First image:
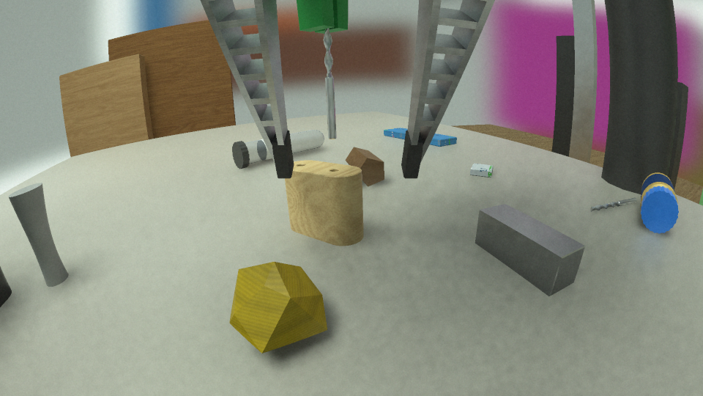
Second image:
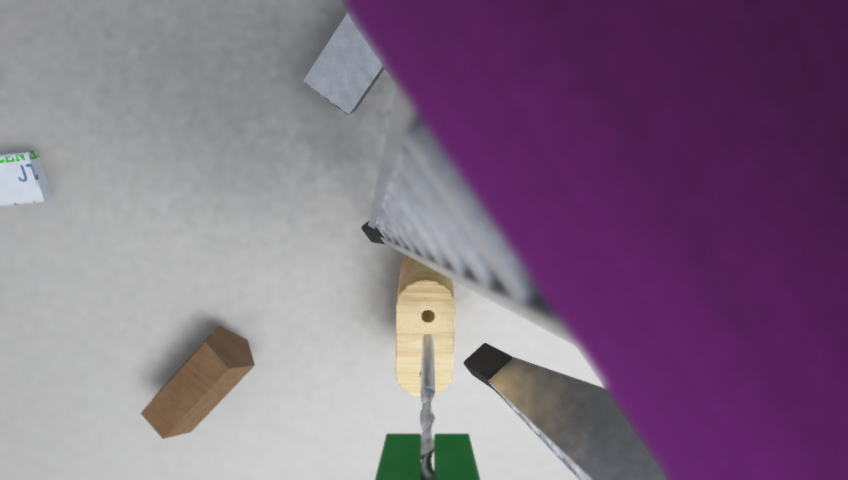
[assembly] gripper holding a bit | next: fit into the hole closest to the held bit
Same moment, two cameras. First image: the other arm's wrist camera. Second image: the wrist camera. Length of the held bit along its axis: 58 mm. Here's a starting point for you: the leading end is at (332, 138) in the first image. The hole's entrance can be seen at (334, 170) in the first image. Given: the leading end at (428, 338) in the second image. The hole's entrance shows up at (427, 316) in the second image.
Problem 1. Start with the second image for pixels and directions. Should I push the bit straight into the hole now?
Yes. It's lined up and straight, so slide it straight in.
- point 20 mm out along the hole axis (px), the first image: (331, 123)
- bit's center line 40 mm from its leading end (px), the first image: (327, 43)
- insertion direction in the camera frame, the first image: [0.04, 0.93, 0.35]
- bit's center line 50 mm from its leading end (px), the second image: (427, 467)
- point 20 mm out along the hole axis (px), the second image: (427, 350)
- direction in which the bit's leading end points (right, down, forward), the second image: [0.00, -0.31, 0.95]
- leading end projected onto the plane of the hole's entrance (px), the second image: (428, 316)
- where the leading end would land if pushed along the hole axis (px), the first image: (334, 170)
